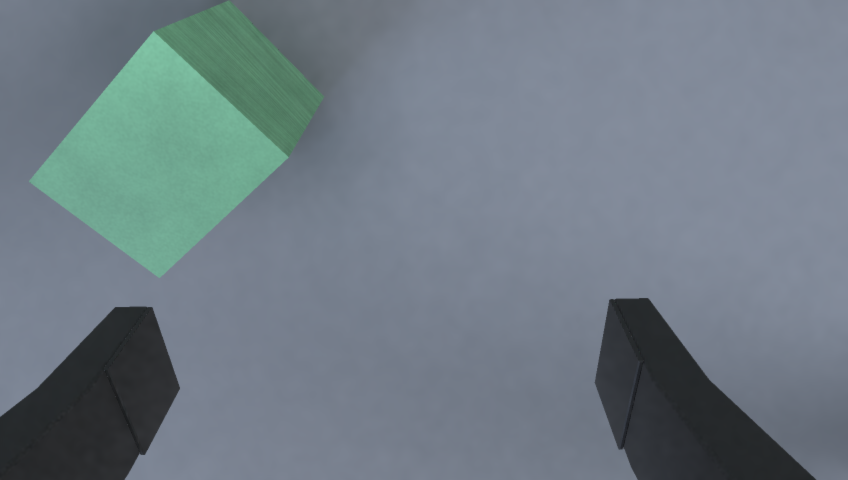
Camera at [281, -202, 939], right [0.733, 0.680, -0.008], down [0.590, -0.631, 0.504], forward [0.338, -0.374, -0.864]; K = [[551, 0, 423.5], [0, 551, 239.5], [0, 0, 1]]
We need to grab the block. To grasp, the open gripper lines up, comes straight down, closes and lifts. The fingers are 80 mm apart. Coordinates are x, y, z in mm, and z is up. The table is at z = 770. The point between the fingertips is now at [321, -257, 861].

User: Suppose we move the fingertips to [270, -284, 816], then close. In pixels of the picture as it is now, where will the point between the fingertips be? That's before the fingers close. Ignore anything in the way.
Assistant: [164, 169]

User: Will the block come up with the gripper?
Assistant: Yes.
